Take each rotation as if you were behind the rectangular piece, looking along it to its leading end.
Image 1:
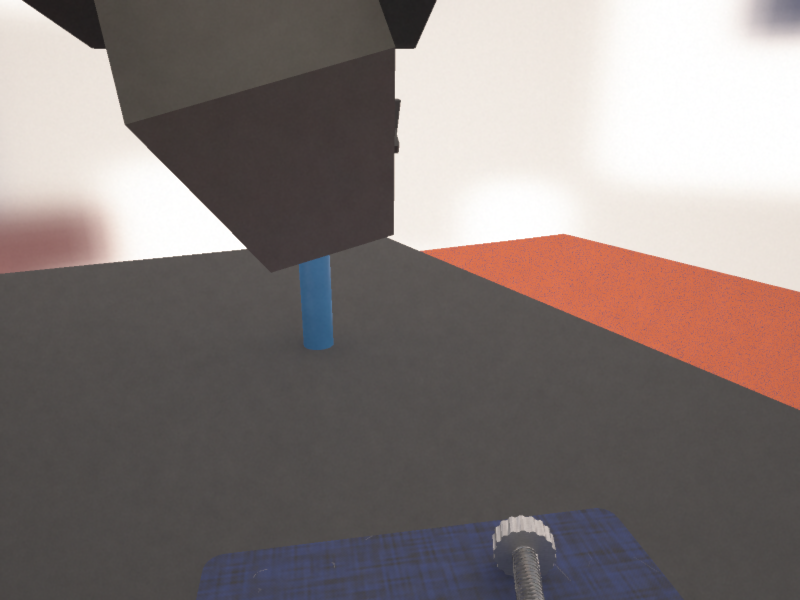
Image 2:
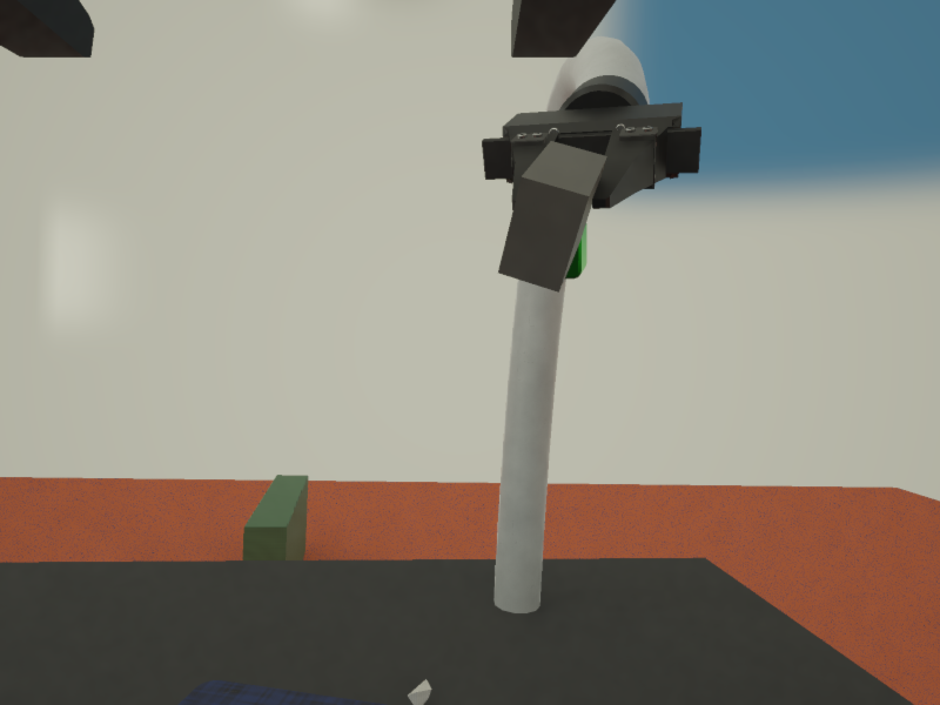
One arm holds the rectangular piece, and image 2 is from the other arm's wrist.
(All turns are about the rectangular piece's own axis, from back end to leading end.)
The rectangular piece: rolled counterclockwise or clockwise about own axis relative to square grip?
Counterclockwise
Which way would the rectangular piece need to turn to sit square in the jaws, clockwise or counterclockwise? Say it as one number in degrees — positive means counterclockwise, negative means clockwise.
-18
